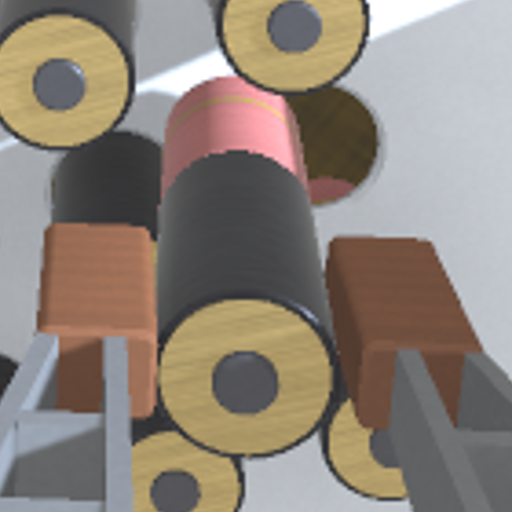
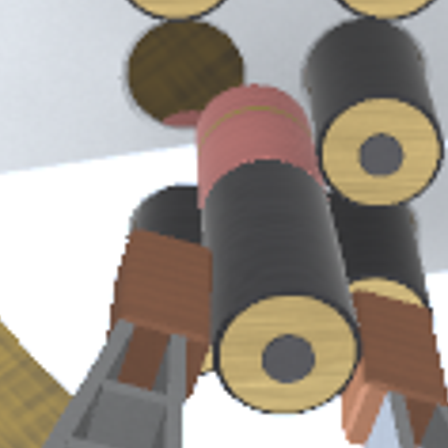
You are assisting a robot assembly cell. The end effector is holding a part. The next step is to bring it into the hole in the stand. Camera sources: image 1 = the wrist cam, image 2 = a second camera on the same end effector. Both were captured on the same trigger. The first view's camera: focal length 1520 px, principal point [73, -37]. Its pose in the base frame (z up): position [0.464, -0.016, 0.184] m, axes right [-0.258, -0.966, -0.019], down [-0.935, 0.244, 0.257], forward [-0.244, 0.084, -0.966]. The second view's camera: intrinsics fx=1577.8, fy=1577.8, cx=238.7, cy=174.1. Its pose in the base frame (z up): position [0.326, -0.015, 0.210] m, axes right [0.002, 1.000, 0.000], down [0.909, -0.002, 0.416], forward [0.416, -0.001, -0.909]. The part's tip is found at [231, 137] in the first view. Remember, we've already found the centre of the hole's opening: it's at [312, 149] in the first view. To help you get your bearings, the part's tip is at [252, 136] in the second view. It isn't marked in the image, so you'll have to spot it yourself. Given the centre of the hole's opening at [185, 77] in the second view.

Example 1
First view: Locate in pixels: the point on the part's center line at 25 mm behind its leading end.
[236, 237]

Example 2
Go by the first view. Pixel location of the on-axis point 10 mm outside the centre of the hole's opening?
[325, 185]

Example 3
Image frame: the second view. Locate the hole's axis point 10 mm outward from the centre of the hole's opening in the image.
[183, 108]

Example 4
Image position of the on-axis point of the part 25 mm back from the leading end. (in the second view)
[268, 231]

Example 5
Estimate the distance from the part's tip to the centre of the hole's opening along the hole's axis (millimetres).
5.4

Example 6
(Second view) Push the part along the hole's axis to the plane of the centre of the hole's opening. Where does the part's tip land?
[252, 119]

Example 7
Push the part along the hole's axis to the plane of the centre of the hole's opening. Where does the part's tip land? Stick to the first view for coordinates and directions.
[227, 119]

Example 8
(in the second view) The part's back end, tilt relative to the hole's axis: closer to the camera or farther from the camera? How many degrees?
1° farther

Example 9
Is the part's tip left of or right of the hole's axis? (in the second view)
Right

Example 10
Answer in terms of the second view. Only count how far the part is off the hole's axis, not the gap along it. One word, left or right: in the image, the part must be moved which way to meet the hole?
left

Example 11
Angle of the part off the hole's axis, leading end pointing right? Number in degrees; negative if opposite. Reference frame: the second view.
-3

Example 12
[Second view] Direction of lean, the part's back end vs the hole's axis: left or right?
Right

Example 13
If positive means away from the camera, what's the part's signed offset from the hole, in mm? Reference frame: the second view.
+5.4 mm

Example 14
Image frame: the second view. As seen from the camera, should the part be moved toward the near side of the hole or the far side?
near
